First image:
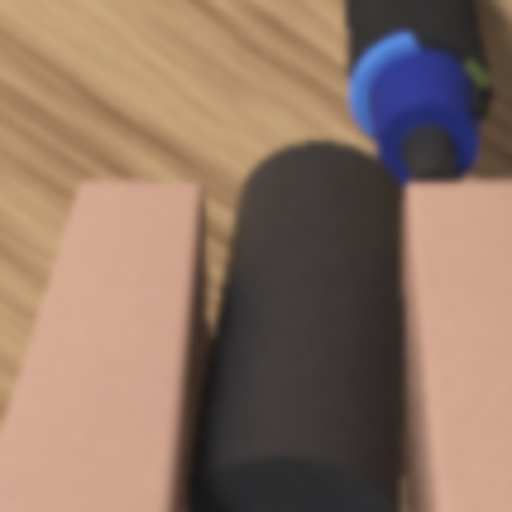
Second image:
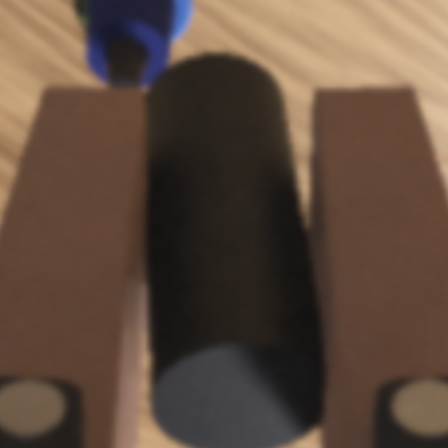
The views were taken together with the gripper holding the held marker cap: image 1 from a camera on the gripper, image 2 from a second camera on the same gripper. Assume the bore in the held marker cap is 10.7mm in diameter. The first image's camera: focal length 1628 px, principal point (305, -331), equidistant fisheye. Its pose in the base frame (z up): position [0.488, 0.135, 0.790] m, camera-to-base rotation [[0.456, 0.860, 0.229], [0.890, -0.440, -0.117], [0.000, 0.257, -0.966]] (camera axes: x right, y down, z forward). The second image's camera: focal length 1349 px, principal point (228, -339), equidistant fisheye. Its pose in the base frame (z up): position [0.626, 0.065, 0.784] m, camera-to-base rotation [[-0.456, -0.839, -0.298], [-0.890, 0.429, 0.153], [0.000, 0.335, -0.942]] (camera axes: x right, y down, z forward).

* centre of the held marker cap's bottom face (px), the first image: (323, 211)
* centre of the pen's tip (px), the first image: (432, 184)
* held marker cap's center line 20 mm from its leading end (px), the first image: (307, 369)
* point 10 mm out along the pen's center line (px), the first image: (441, 255)
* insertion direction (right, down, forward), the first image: [0.00, -0.26, 0.97]
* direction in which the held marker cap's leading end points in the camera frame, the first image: [0.07, -0.26, 0.96]
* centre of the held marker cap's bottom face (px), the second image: (213, 108)
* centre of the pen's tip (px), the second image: (123, 89)
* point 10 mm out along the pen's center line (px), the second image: (116, 154)
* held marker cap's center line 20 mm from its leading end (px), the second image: (227, 252)
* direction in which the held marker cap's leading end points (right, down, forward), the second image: [-0.07, -0.33, 0.94]
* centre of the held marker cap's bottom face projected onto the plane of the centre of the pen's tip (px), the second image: (213, 87)
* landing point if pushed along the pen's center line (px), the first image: (323, 189)
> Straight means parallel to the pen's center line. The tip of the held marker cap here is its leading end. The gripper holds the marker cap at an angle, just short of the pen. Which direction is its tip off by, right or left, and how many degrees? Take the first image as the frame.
Right, 4 degrees
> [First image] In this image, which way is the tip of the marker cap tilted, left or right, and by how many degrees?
Right, 4 degrees
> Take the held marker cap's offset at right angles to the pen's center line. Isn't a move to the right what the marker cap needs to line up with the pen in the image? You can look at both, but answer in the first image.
Yes
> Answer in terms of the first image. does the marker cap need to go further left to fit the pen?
no
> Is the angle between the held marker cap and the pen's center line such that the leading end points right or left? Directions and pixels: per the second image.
left
